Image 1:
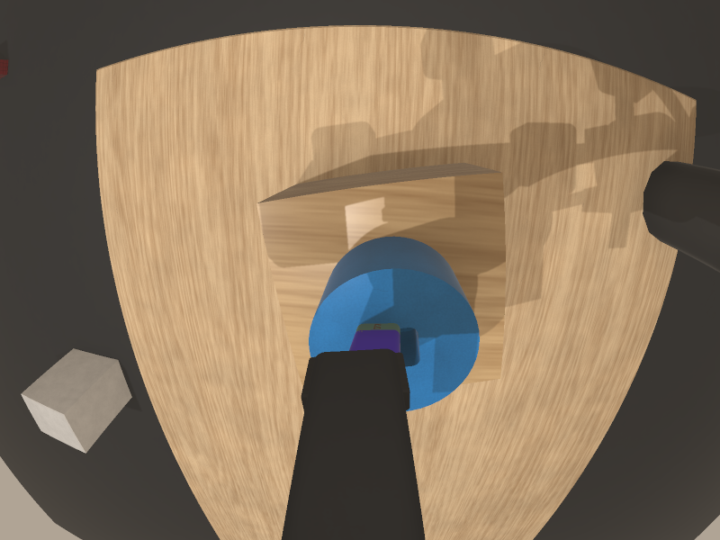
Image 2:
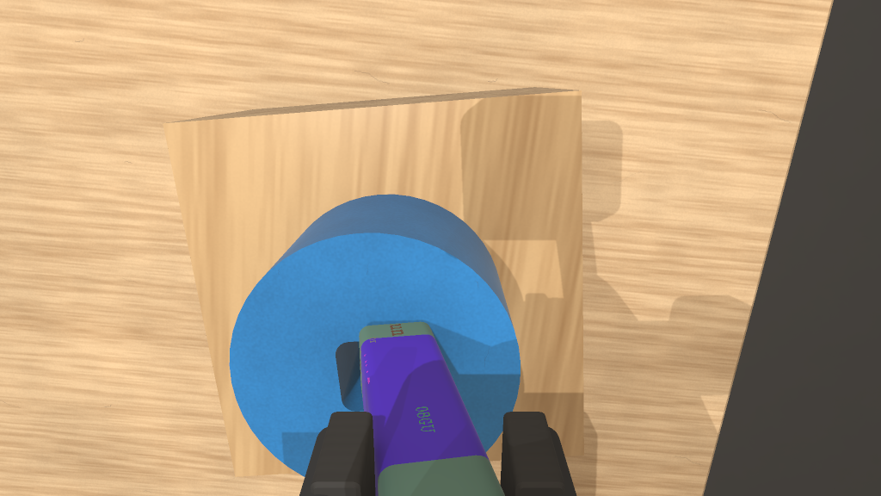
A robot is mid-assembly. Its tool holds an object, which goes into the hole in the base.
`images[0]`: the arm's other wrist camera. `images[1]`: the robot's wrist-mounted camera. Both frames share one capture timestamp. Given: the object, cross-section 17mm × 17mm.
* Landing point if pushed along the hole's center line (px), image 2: (396, 350)
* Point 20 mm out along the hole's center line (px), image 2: (367, 422)
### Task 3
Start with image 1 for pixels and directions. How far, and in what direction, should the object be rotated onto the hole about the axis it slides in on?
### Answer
4.4 degrees counterclockwise
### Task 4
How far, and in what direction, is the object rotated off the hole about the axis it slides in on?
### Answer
4.4 degrees clockwise
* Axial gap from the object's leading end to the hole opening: 0.0028 m
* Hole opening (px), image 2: (377, 375)
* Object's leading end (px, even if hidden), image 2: (395, 356)
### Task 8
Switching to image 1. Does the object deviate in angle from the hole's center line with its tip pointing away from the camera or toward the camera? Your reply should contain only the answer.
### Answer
Away
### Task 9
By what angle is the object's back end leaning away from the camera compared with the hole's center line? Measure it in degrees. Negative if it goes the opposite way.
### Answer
-10.8
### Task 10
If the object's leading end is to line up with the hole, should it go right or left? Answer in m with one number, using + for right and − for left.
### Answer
+0.0069
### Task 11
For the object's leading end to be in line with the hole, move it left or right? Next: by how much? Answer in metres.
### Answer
0.0069 m right
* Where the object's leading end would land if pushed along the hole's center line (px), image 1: (379, 339)
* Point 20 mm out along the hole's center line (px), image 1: (397, 378)
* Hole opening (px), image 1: (396, 349)
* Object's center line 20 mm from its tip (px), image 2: (406, 398)
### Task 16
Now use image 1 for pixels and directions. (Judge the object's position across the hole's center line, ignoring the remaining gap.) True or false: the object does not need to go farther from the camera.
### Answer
False
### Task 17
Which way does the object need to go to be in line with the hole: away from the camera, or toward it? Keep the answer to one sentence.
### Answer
It needs to go away from the camera.
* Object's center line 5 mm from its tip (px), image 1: (378, 347)
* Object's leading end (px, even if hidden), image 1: (379, 343)
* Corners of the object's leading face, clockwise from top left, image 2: (360, 327), (428, 322), (429, 384), (362, 390)
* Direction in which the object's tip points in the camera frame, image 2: [-0.18, -0.24, 0.95]
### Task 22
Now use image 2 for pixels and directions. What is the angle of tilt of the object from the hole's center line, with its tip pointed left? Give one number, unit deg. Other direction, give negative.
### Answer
+10.3
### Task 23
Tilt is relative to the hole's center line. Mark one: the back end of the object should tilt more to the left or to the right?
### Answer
left
